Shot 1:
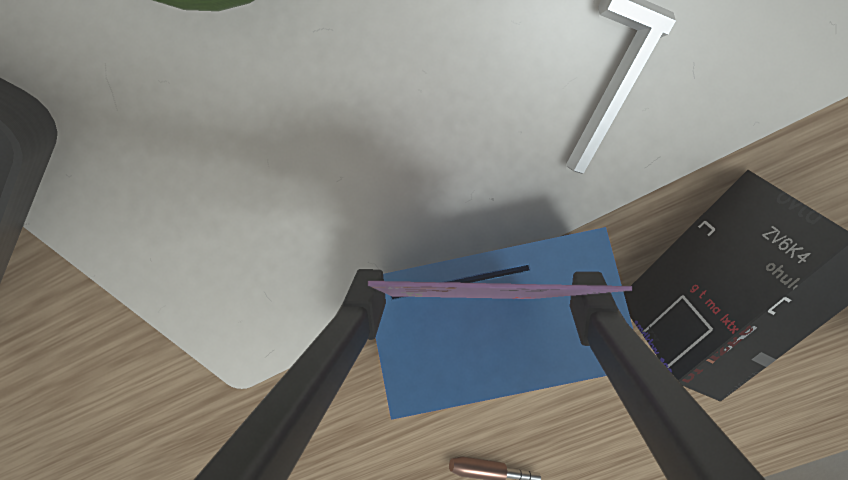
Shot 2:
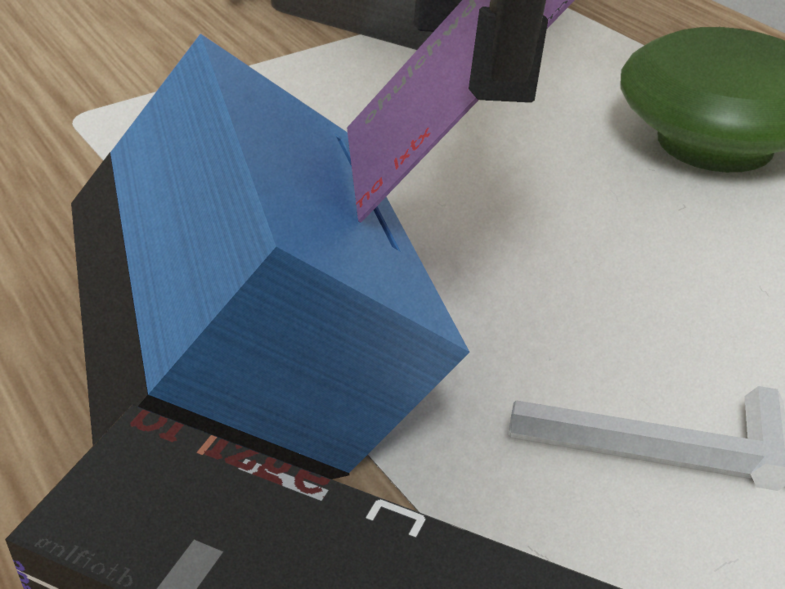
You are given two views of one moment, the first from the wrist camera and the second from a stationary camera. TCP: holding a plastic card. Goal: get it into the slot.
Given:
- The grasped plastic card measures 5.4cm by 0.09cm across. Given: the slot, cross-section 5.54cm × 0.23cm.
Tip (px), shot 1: (461, 296)
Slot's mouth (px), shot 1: (460, 281)
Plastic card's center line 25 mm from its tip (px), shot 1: (468, 294)
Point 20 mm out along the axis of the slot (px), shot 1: (461, 279)
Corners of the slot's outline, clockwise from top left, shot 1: (391, 293), (528, 264), (529, 270), (392, 299)
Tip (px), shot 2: (352, 171)
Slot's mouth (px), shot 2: (365, 188)
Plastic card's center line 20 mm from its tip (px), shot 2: (405, 115)
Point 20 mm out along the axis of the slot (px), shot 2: (415, 130)
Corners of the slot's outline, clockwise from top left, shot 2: (335, 134), (341, 138), (399, 250), (392, 246)
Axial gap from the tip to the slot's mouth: 2 mm
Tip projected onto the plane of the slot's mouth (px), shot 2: (348, 176)
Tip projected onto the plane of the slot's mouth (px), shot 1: (461, 296)
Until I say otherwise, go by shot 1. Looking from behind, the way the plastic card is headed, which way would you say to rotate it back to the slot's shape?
Counterclockwise.
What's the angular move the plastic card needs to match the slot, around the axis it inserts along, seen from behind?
13 degrees counterclockwise
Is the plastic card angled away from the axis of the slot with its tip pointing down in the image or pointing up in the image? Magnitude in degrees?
Down, 1°
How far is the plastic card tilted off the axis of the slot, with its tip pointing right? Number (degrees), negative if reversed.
-3
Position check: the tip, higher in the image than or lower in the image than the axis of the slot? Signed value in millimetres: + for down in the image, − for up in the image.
6
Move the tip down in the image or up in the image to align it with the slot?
Up
